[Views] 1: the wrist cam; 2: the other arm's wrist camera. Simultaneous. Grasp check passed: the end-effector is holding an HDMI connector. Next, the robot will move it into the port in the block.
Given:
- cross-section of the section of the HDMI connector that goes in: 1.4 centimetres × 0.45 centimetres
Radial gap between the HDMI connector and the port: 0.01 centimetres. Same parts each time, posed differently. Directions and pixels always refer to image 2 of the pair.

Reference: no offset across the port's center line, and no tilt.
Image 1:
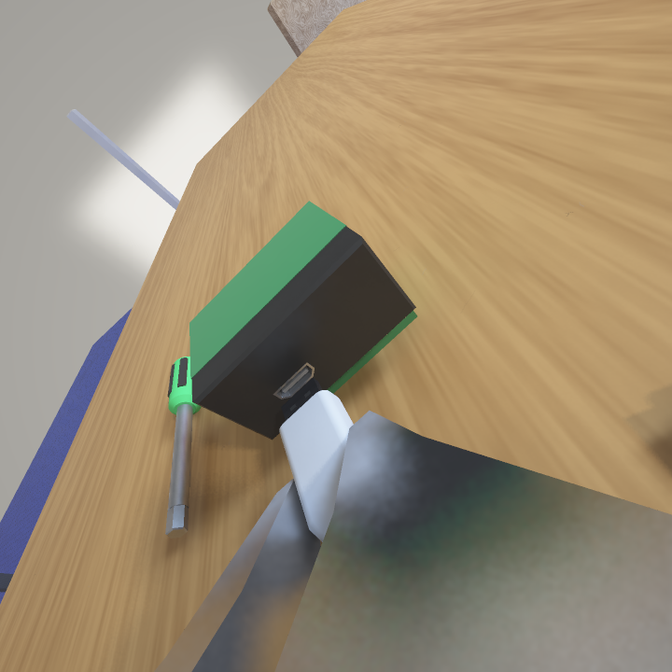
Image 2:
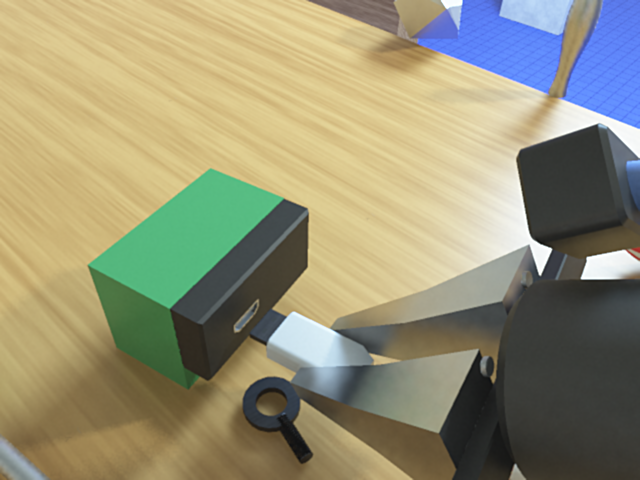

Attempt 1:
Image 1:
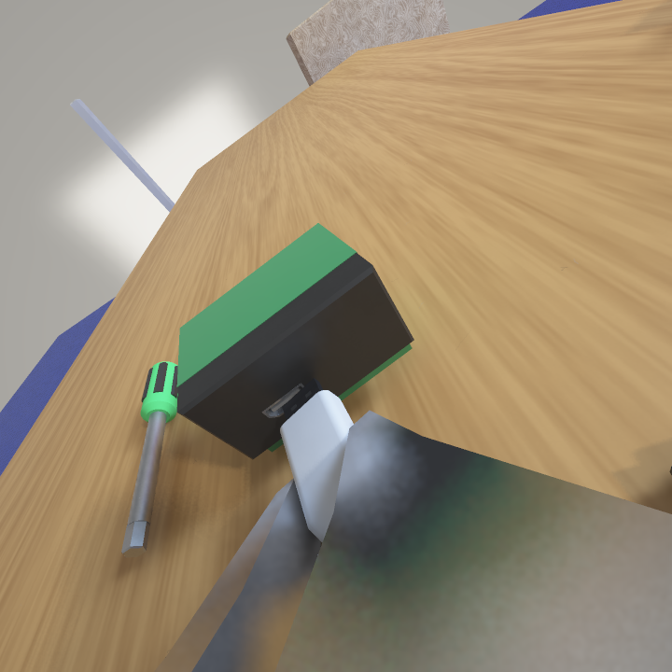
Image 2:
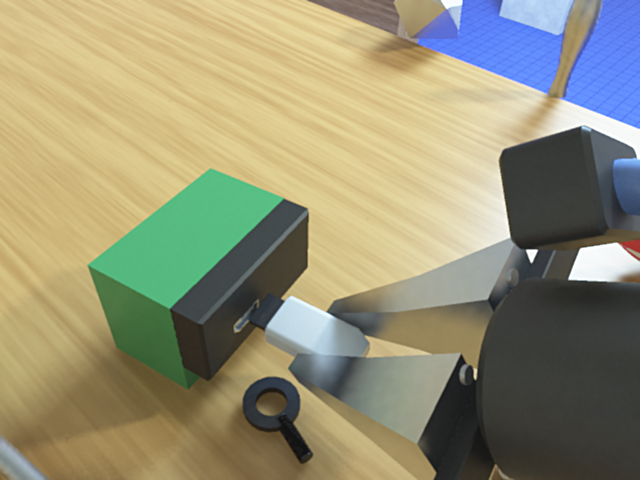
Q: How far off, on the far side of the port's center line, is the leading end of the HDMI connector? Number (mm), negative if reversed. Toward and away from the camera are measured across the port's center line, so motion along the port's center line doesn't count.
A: 2.9
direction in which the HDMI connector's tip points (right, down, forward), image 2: [-0.86, -0.37, 0.36]

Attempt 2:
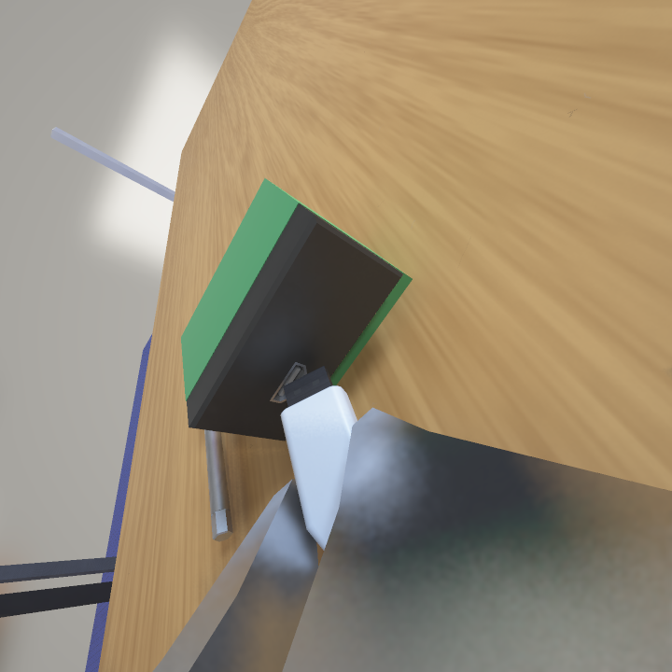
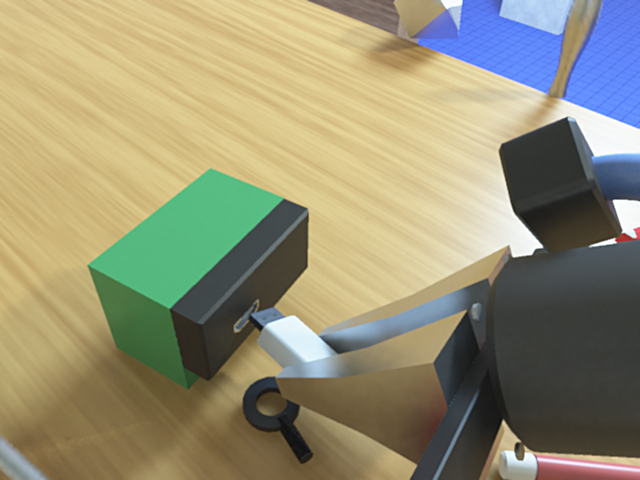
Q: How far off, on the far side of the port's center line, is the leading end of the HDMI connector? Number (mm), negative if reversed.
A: 4.2
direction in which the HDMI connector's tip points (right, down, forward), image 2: [-0.71, -0.55, 0.45]

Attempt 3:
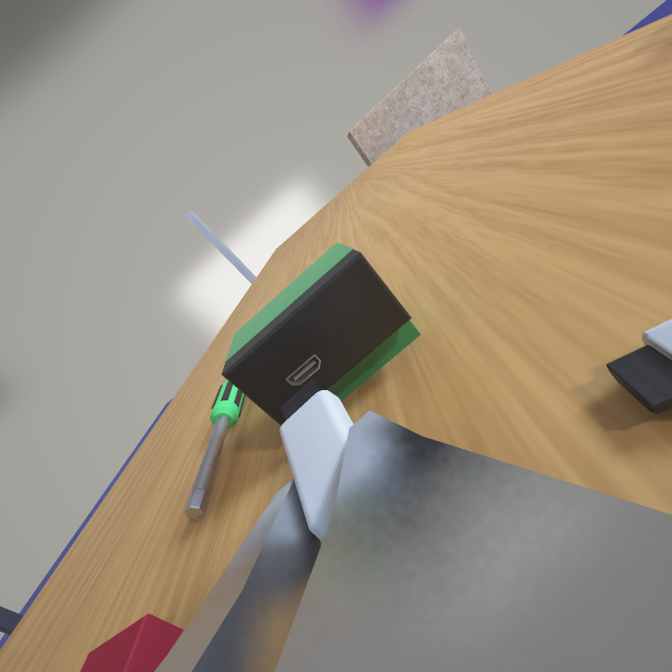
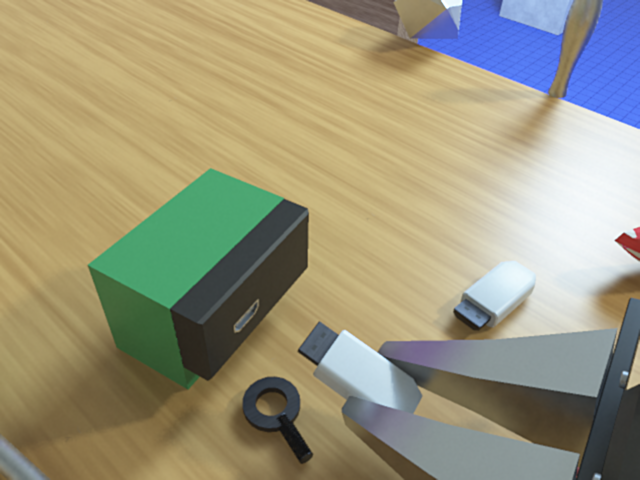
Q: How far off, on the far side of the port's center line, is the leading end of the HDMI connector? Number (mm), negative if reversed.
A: -4.6
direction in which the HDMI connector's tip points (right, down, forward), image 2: [-0.82, -0.56, 0.14]

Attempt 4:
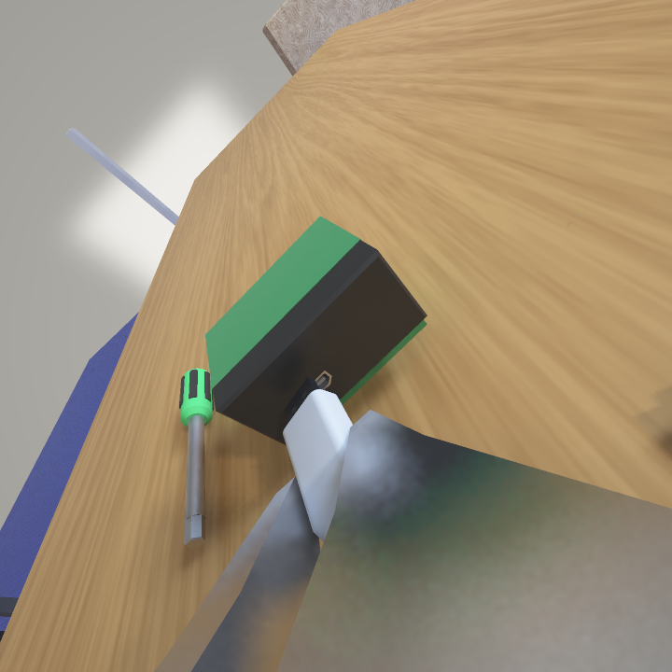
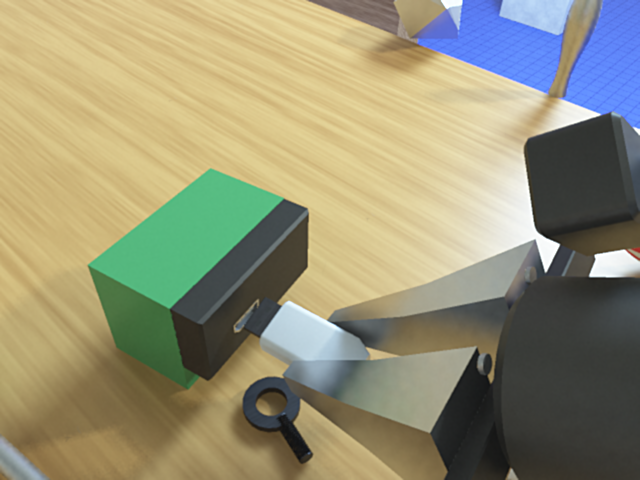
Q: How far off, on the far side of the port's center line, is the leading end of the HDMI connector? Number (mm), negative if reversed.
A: -7.1
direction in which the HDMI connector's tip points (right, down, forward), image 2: [-0.84, -0.40, 0.37]
